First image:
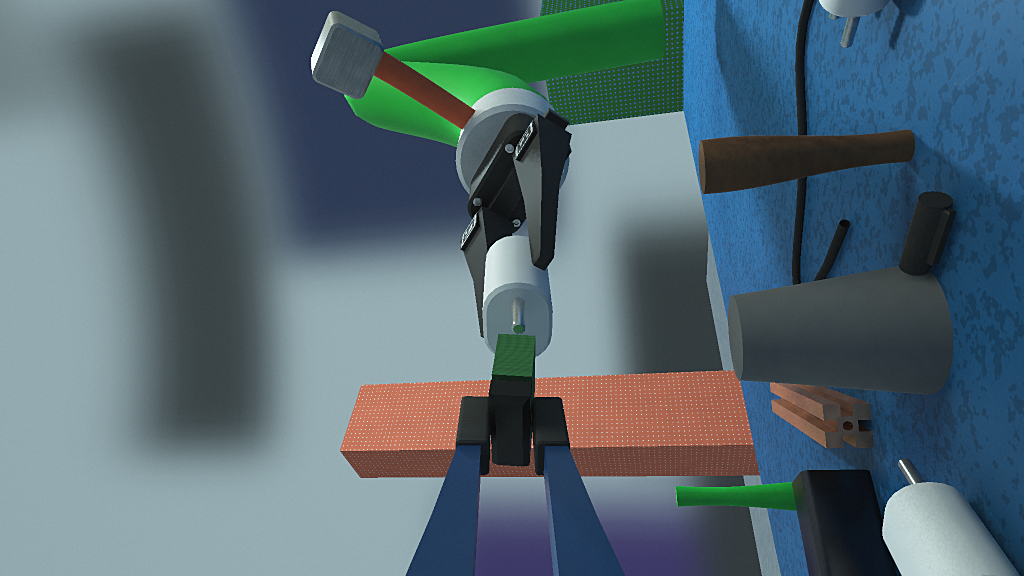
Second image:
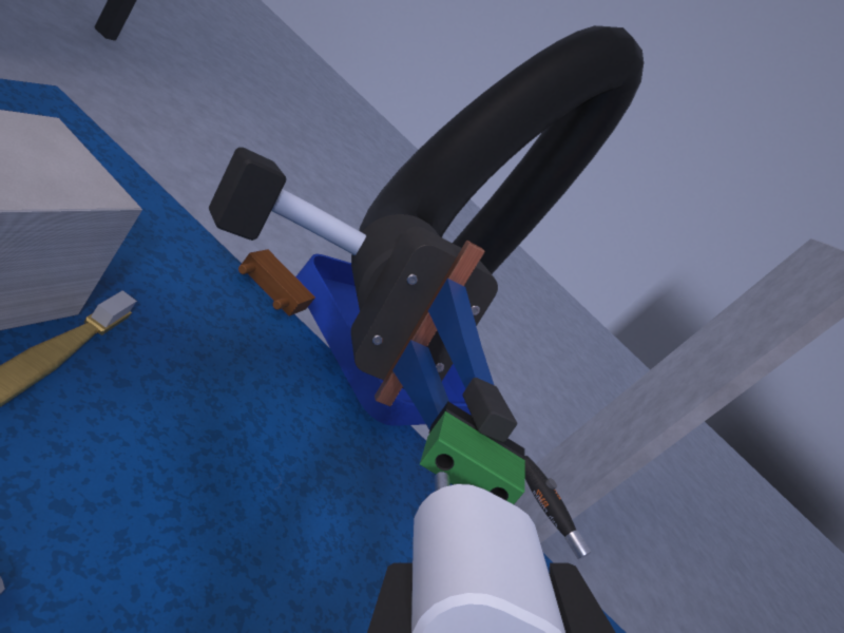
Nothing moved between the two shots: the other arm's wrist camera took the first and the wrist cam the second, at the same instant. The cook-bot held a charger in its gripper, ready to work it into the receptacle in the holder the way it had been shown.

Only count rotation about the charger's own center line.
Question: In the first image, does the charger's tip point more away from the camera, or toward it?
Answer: toward
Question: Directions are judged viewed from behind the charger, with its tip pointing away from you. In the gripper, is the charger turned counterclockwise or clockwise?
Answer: clockwise
